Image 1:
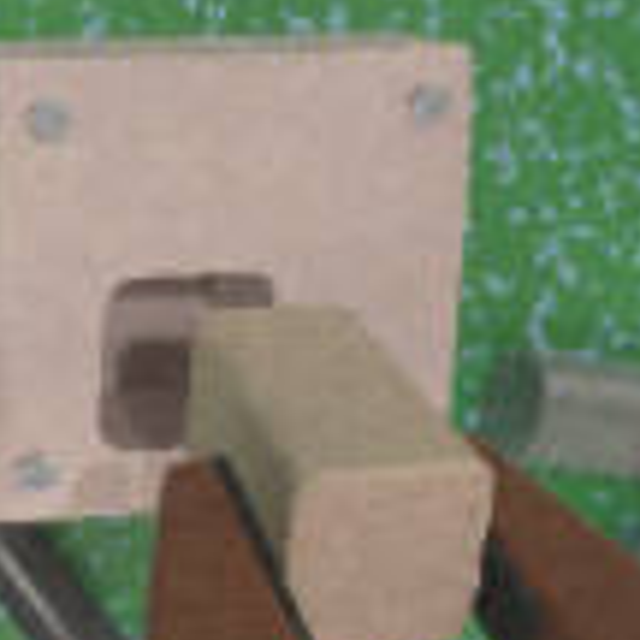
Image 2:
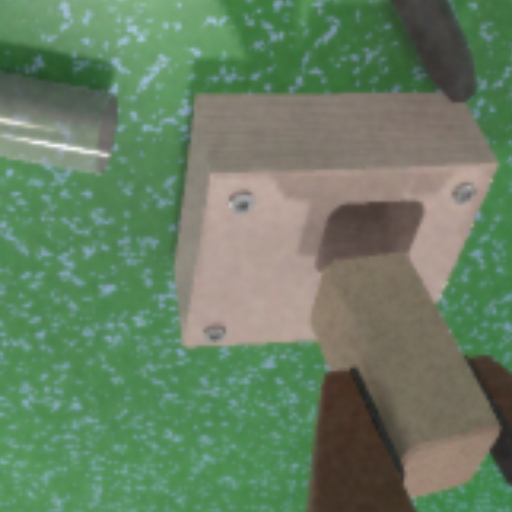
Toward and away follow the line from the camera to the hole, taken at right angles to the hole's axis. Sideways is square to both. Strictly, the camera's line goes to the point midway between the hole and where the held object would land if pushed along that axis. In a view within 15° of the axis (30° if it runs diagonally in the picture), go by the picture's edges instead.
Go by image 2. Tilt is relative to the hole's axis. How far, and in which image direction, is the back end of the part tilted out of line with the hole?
7° to the right
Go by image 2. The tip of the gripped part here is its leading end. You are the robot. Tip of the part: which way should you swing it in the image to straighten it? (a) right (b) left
a
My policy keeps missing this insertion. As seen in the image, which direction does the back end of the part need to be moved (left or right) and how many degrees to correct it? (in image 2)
Left, 7 degrees
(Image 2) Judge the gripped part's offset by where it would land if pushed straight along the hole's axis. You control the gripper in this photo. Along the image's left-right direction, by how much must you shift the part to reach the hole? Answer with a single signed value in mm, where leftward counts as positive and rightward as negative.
-4.5 mm
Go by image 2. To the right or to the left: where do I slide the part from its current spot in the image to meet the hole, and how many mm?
To the right, 4.5 mm
